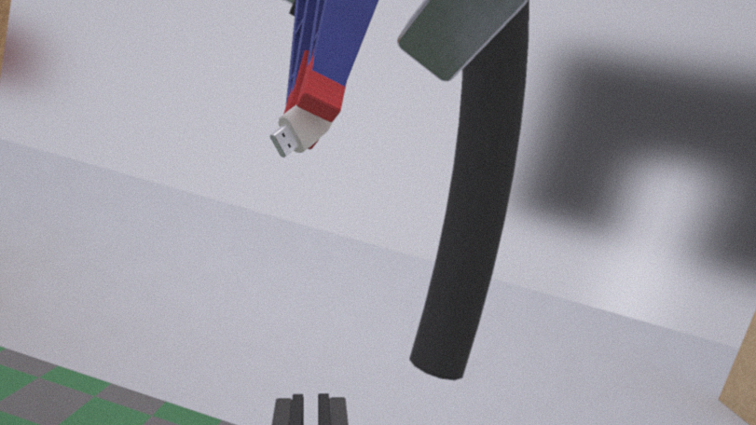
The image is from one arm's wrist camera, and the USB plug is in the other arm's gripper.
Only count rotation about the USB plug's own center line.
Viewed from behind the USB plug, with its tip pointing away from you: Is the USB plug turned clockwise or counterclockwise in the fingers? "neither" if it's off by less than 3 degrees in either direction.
Counterclockwise
